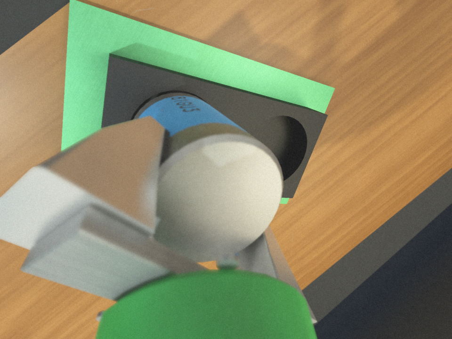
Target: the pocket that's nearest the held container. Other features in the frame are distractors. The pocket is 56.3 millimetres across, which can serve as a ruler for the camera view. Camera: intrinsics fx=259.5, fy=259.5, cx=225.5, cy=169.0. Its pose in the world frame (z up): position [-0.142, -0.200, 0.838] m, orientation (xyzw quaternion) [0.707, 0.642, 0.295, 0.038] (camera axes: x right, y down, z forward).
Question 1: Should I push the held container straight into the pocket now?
Yes. It's lined up and straight, so push it straight in.
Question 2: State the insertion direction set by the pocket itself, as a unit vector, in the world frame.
[0.00, 0.00, -1.00]
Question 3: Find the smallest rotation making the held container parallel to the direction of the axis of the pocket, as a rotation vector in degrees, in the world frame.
[0, 0, 0]
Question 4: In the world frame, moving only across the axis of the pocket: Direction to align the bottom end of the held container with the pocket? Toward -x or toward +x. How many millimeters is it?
0 mm
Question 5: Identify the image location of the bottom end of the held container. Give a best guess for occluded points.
[177, 138]
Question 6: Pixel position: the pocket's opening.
[176, 137]
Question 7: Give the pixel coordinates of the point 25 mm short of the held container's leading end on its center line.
[187, 154]
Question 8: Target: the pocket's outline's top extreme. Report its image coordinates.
[171, 90]
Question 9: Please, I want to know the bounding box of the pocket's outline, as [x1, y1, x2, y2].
[127, 90, 219, 178]
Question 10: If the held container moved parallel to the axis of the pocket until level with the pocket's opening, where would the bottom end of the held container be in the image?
[176, 137]
